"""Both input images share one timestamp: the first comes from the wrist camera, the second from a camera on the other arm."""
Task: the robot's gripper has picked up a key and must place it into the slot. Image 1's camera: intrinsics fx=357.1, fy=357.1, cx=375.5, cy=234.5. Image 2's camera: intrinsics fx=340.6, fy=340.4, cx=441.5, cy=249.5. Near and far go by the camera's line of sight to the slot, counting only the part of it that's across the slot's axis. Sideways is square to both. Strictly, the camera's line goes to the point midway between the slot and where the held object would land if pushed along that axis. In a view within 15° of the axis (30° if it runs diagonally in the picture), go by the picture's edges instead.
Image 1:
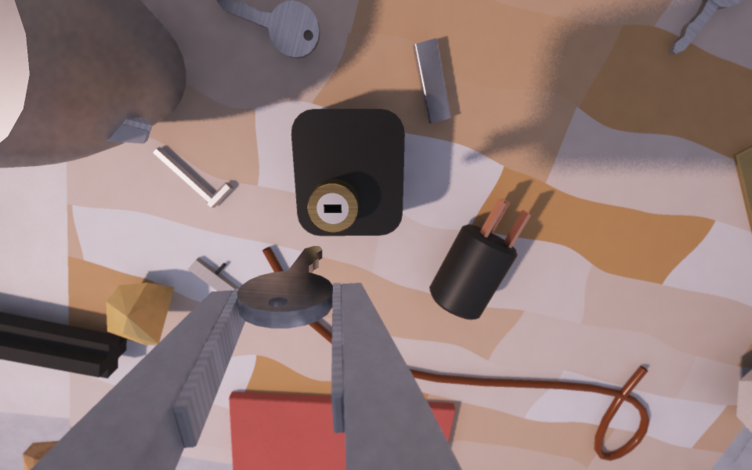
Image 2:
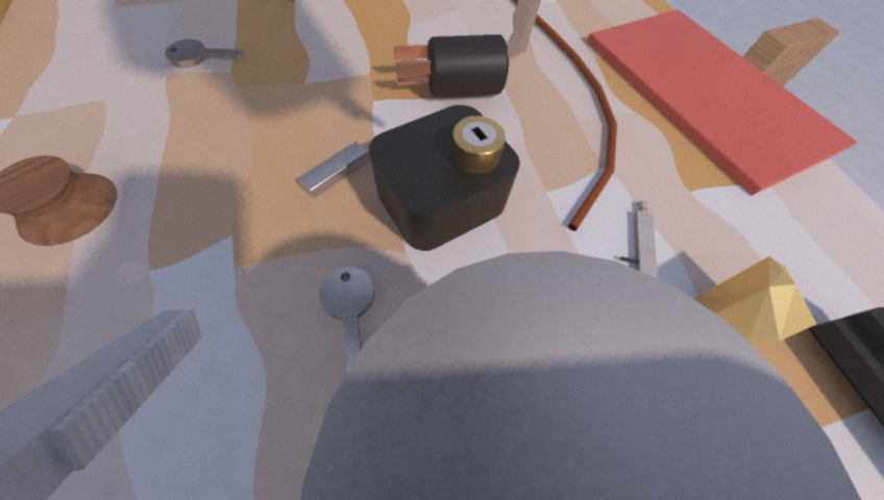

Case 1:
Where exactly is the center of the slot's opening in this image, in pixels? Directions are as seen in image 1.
[332, 208]
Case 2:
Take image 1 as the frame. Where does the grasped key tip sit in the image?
[316, 250]
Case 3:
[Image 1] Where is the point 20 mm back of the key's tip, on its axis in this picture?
[300, 275]
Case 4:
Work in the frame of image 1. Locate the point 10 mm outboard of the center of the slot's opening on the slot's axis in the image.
[330, 216]
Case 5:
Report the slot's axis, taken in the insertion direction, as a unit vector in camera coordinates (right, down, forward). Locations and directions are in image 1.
[-0.03, -0.33, 0.94]
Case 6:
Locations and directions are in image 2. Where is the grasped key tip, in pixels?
[513, 55]
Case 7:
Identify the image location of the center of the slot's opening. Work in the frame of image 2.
[479, 133]
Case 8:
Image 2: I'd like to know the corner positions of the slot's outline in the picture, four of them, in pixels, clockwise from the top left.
[470, 129], [477, 126], [488, 138], [480, 141]
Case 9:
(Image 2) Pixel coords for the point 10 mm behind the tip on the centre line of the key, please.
[522, 20]
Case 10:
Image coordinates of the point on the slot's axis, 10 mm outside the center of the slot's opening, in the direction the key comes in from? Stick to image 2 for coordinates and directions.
[483, 111]
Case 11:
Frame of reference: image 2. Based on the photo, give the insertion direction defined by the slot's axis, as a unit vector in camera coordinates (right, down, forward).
[-0.04, 0.46, 0.89]
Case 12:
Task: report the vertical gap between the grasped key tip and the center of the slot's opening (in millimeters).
29.3
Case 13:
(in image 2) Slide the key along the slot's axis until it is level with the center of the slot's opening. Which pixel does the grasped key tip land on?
[495, 133]
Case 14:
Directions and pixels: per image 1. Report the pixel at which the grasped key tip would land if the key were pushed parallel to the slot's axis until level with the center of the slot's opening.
[326, 222]
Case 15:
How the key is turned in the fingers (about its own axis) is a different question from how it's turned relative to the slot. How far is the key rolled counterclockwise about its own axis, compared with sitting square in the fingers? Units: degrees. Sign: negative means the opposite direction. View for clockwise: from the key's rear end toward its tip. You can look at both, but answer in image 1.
-4
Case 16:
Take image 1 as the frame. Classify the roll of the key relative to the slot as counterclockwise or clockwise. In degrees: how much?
3° clockwise
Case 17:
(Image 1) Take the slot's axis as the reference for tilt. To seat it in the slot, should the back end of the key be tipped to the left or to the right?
right
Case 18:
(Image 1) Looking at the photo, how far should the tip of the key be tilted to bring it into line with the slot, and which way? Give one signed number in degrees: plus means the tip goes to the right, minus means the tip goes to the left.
-5°
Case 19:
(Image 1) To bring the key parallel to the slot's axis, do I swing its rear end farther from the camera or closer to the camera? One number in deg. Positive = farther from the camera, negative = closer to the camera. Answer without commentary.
1
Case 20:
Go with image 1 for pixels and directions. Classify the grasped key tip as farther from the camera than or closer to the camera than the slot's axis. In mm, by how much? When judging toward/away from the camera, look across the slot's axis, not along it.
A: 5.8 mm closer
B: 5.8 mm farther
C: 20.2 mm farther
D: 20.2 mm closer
B
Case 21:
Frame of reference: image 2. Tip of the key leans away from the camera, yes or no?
Yes
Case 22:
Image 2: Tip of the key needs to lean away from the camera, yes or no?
No
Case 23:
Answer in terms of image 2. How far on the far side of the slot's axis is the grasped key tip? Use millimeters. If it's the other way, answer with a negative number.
1.8
